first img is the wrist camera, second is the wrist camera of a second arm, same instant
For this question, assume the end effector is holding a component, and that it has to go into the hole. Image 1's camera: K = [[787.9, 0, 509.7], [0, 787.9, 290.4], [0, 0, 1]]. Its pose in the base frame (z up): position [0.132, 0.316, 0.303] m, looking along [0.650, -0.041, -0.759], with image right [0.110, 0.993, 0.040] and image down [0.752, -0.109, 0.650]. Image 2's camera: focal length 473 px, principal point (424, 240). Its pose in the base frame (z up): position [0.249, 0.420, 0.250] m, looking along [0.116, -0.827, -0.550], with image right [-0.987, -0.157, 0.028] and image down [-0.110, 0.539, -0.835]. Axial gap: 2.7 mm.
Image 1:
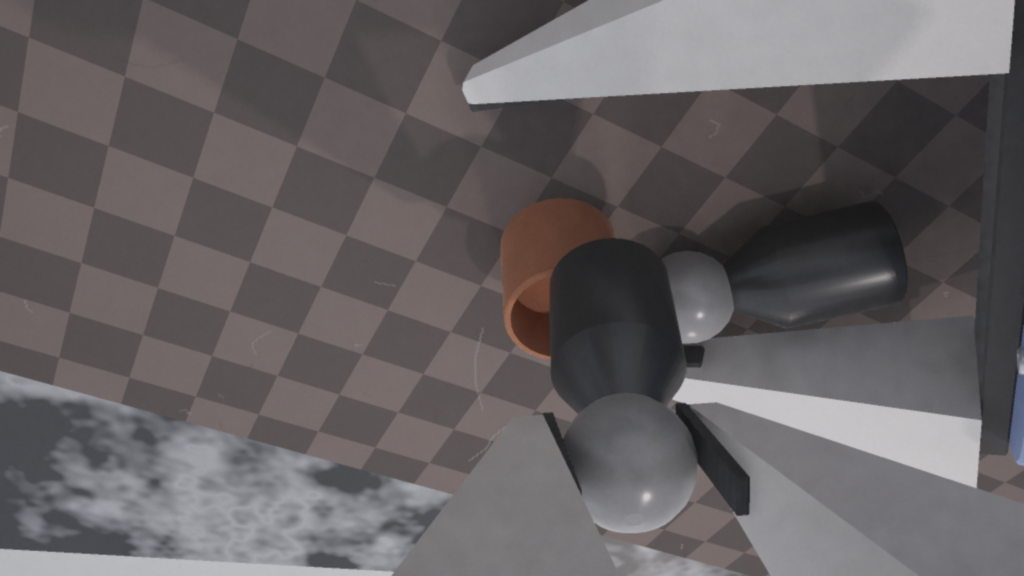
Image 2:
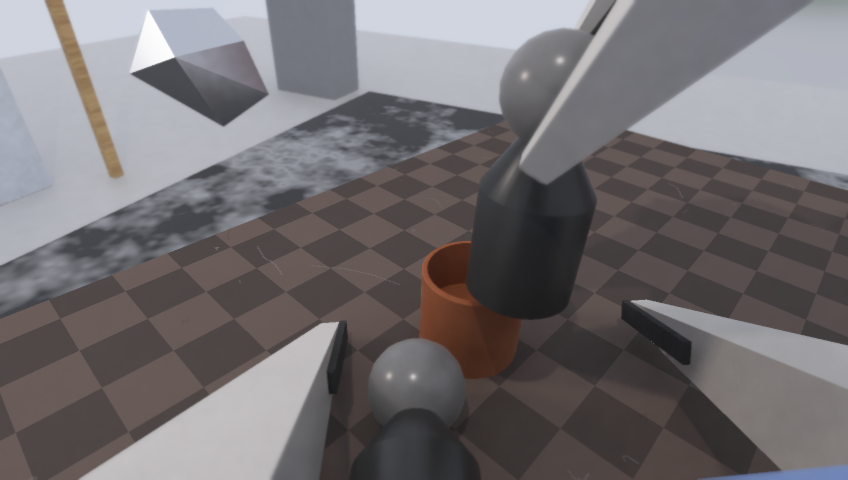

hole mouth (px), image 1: (567, 317)
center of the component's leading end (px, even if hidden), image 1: (608, 285)
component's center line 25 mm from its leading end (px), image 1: (618, 370)
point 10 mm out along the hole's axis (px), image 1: (572, 349)
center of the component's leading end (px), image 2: (516, 287)
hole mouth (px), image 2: (475, 269)
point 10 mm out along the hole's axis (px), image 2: (479, 237)
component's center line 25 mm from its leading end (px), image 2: (536, 191)
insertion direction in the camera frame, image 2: [-0.03, 0.83, 0.55]
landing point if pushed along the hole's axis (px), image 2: (515, 296)
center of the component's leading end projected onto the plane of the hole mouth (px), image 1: (607, 277)
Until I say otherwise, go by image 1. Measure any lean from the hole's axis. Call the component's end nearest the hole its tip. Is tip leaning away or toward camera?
away
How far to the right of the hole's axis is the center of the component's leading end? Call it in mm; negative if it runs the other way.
9.7
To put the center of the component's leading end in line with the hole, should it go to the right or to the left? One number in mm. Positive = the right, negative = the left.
-9.7
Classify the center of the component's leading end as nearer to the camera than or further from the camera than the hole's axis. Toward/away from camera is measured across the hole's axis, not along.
nearer
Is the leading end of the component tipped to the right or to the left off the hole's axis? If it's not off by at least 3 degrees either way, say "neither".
right
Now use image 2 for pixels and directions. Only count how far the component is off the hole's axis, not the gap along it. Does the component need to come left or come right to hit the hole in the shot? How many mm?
Left, 10.6 mm
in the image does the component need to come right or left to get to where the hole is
left
